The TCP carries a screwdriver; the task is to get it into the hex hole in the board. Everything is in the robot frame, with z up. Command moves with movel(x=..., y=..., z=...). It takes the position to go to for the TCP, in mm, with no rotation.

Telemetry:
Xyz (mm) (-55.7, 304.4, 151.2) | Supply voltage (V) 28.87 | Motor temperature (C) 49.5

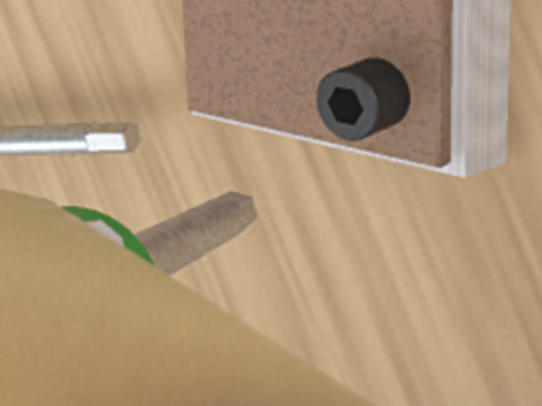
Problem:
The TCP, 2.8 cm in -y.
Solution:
movel(x=-55.7, y=276.4, z=151.2)

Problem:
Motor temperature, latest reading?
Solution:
49.5 C
